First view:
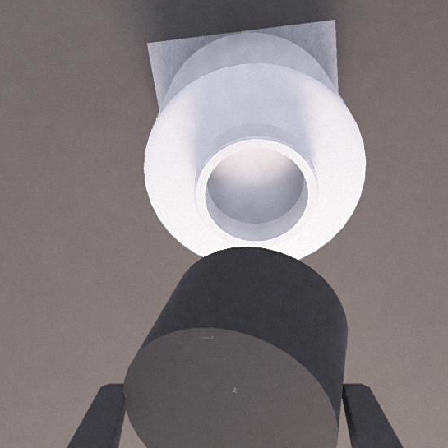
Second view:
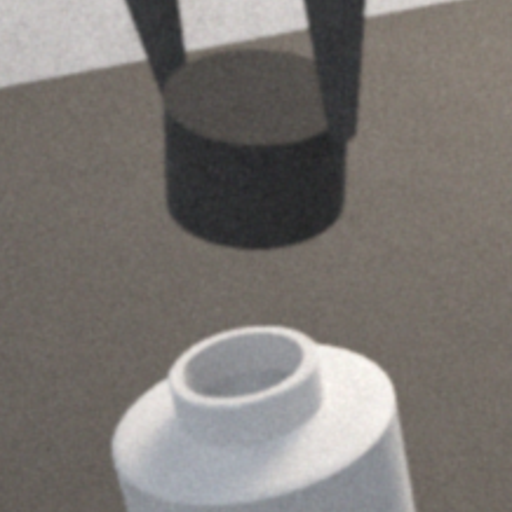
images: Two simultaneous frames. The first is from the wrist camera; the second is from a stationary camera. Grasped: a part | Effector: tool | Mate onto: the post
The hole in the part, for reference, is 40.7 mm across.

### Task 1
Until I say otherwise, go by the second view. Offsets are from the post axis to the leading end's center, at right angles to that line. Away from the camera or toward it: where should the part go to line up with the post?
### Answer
Toward it
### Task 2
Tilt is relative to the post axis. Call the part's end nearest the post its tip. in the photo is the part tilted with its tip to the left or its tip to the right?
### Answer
left
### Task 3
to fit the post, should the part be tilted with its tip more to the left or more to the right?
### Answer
right
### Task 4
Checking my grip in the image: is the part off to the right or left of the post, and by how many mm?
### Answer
Right, 12 mm
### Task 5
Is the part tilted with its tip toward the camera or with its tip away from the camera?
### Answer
It's tilted 9.9° with its tip away from the camera.
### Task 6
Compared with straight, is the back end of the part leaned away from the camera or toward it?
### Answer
Toward the camera
